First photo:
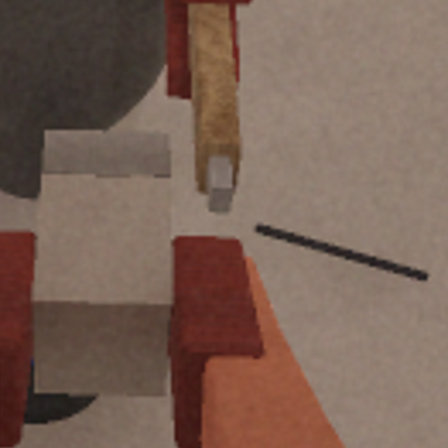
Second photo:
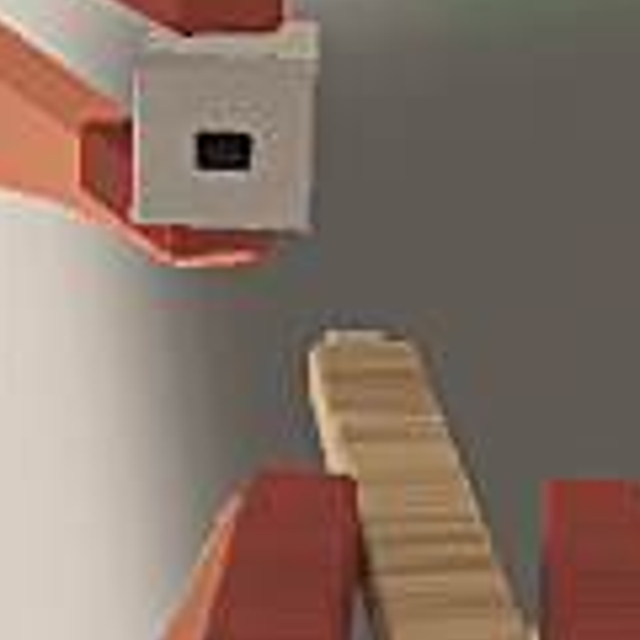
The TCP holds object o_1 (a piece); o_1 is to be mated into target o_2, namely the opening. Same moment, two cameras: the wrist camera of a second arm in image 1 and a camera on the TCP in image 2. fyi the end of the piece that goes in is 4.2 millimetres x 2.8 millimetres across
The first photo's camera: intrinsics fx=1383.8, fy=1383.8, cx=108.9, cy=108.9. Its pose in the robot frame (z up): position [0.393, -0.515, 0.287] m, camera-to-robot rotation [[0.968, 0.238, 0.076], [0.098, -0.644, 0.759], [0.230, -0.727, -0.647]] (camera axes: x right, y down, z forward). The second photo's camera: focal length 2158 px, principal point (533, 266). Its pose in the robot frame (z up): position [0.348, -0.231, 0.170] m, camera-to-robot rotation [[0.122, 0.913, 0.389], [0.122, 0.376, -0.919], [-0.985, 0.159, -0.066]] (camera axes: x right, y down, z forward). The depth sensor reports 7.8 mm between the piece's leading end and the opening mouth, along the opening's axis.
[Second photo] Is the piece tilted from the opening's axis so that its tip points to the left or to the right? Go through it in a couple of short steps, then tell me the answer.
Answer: Tip at (354, 346)
30 mm back along its center line: (401, 493)
If it were straight, that would be at (357, 491)
The difference has a component of 44.0 px to the right
At about 14.51 px/mm, that's 44.0 / 14.51 = 3.0 mm
Its tail end leans asin(3.0 / 30) = 6° that way, so its tip points to the left
Answer: Left
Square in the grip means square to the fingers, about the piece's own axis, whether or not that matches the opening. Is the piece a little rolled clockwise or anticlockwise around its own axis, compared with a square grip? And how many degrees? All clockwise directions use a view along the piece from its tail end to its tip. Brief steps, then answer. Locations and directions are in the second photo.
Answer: Across its tip, its midline runs from (328, 346) to (379, 346)
Square in the fingers, that would run from (328, 346) to (379, 345)
So it's rolled about 1° clockwise
Answer: 1 deg clockwise
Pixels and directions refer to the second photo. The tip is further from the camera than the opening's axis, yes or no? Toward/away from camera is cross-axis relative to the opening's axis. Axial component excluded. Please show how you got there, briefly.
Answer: The second photo: tip at (354, 346), opening at (222, 151)
The first photo: tip at (220, 200), opening at (106, 176)
Let g be the gap along the axis, d the offset away from the second photo's camera, and s the offset to the right in the second photo
s ≈ 11.9 mm
In the second photo it looks 13.5 mm out along the axis: 0.25 g + 0.96 d - 0.13 s = 13.5
In the first photo it looks -2.5 mm out along the axis: 0.71 g + 0.02 d - 0.7 s = -2.5
Solving: g = 7.8 mm, d = 13.6 mm
Answer: Yes
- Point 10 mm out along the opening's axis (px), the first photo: (107, 115)
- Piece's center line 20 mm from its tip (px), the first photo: (214, 101)
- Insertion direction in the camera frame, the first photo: [-0.02, 0.68, -0.73]
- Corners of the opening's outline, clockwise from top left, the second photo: (194, 129), (252, 132), (251, 172), (193, 169)
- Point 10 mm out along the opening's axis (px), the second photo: (216, 182)
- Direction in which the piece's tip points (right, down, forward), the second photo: [-0.19, -0.30, 0.93]
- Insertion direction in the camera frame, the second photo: [-0.09, -0.30, 0.95]
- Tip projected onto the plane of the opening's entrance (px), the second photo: (353, 315)
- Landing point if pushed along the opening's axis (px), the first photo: (223, 249)
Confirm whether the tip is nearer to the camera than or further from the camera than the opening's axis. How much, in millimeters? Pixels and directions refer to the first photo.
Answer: 12.3 mm further
